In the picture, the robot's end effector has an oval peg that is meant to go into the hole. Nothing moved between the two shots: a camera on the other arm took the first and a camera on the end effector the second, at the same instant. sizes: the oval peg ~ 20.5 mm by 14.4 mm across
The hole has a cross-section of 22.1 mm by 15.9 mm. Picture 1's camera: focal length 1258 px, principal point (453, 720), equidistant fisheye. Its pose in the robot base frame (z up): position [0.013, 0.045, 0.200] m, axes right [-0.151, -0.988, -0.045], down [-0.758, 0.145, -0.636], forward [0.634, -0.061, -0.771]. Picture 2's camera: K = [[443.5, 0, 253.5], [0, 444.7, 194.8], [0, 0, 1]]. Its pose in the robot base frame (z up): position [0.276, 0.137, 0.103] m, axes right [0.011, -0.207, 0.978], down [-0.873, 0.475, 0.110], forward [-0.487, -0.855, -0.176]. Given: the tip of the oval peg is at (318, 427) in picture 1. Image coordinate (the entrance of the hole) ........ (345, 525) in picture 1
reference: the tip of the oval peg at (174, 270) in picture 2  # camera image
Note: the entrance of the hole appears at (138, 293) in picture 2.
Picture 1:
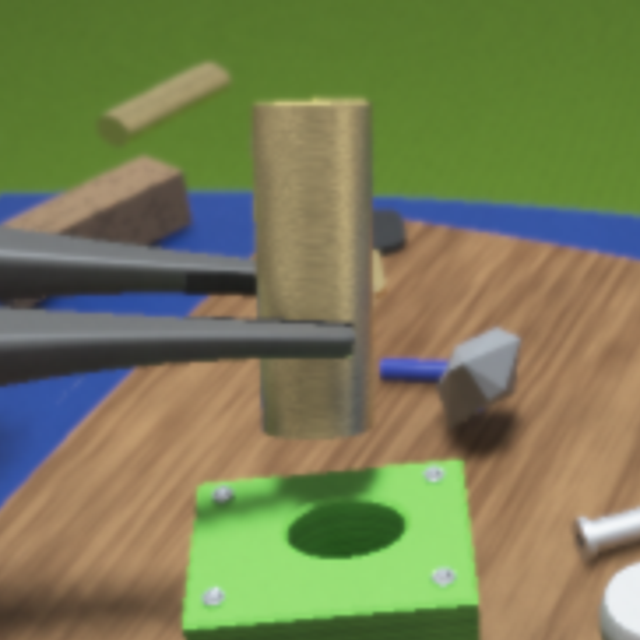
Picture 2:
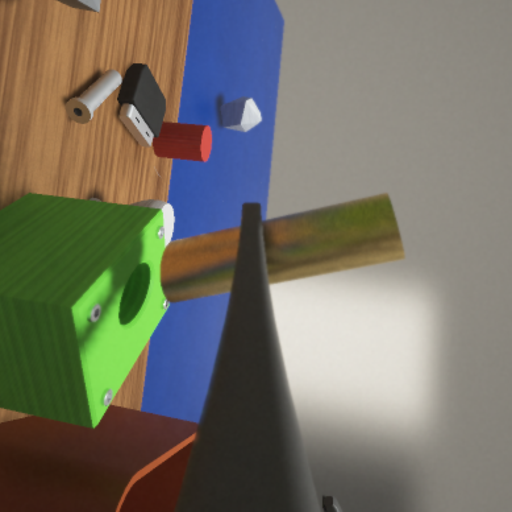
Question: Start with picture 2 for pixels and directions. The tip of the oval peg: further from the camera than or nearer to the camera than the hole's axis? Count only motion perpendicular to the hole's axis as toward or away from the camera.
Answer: Nearer

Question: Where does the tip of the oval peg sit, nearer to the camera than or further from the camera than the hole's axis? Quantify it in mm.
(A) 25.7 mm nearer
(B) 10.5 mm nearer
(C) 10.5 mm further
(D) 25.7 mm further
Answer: B

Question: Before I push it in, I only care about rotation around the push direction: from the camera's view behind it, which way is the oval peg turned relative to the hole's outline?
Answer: Counterclockwise

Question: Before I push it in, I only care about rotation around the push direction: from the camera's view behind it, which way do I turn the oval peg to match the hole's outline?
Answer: Clockwise

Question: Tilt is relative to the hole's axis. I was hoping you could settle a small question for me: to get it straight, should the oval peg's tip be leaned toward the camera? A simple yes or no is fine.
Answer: Yes

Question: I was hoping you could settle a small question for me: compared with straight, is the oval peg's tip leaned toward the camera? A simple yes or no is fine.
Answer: No

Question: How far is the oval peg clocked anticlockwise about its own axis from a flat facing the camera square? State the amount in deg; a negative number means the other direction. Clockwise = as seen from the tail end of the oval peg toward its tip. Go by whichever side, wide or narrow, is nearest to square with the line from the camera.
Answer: 32
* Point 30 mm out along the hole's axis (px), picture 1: (327, 391)
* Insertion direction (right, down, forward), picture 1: [0.05, 0.64, 0.77]
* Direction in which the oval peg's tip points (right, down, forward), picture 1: [-0.01, 0.86, 0.52]
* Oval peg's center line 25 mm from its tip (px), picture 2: (262, 252)
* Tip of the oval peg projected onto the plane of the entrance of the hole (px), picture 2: (128, 263)
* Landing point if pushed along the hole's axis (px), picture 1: (326, 483)

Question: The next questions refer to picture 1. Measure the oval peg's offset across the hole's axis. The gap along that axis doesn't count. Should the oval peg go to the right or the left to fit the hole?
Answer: It should go to the right.

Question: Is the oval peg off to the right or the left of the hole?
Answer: It's off to the left.

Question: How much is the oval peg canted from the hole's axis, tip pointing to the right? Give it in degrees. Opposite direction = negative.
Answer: -6
